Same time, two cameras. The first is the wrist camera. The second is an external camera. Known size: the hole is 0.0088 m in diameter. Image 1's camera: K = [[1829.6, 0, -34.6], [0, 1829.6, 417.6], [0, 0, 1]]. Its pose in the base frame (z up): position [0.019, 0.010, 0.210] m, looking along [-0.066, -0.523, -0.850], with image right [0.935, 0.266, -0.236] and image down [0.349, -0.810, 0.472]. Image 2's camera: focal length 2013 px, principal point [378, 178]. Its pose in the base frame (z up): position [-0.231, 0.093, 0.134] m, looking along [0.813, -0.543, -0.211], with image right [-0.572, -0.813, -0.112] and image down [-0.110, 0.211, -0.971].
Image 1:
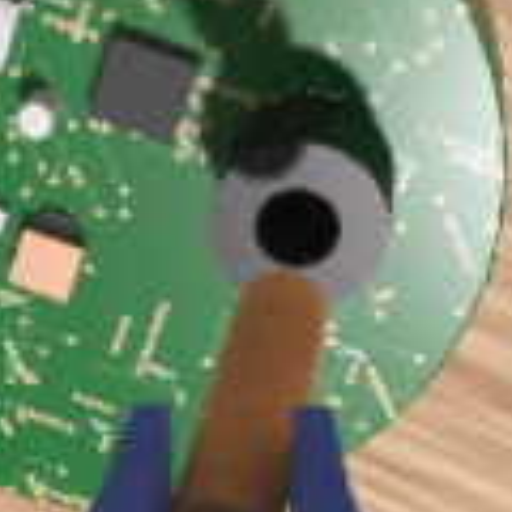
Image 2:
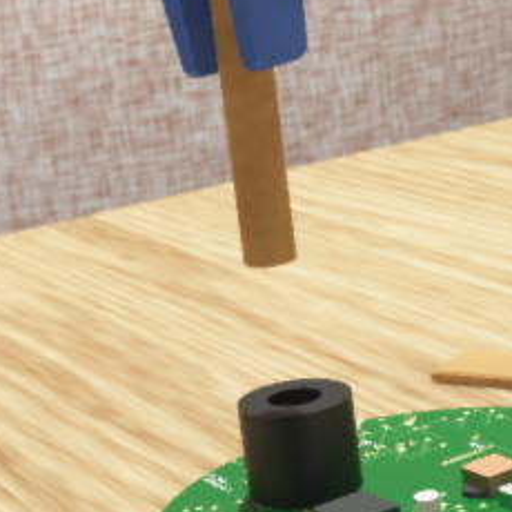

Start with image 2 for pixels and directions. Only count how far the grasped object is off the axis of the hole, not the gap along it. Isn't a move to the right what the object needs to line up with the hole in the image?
Yes

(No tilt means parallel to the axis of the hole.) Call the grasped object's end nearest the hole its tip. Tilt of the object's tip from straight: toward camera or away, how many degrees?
Away, 2°

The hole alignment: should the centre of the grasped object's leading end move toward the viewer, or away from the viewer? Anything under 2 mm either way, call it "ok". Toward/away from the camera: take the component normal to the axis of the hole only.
ok

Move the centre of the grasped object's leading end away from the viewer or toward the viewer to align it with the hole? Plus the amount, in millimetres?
0.5 mm away

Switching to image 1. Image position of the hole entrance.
[297, 228]

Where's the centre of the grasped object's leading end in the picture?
[281, 313]

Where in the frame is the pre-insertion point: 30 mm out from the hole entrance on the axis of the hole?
[268, 359]

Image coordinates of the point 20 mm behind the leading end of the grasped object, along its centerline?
[255, 413]

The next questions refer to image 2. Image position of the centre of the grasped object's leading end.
[270, 260]

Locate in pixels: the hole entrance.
[294, 397]

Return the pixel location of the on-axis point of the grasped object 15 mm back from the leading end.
[258, 167]

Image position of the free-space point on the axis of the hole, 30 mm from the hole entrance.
[271, 213]

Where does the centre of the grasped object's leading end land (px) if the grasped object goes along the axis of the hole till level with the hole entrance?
[288, 398]

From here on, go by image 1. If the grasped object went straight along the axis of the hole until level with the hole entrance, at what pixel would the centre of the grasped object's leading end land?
[301, 218]
